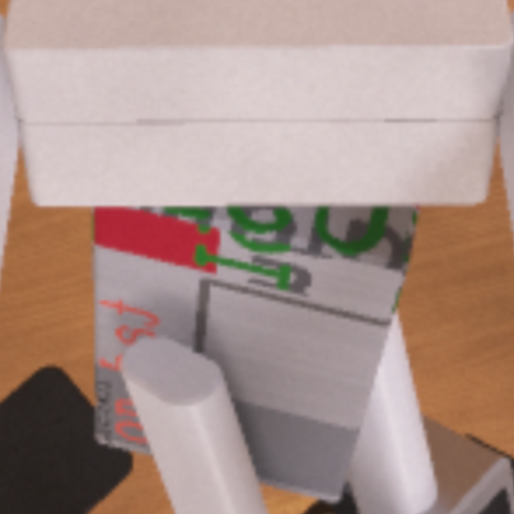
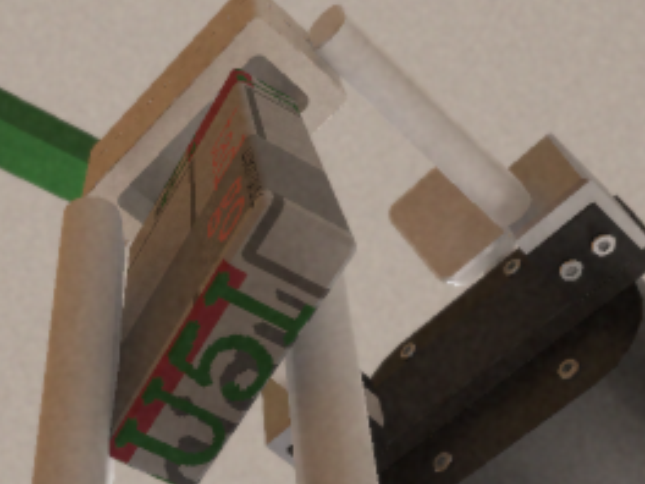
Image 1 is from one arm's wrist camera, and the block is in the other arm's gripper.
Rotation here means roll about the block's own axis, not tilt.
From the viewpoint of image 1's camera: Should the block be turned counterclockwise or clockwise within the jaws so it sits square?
Clockwise
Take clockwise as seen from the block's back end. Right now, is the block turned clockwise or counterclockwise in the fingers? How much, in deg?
Clockwise, 30.3 degrees
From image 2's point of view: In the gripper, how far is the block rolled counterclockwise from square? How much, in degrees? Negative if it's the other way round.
-30.3
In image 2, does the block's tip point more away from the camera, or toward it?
Away
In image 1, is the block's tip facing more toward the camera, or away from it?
Toward
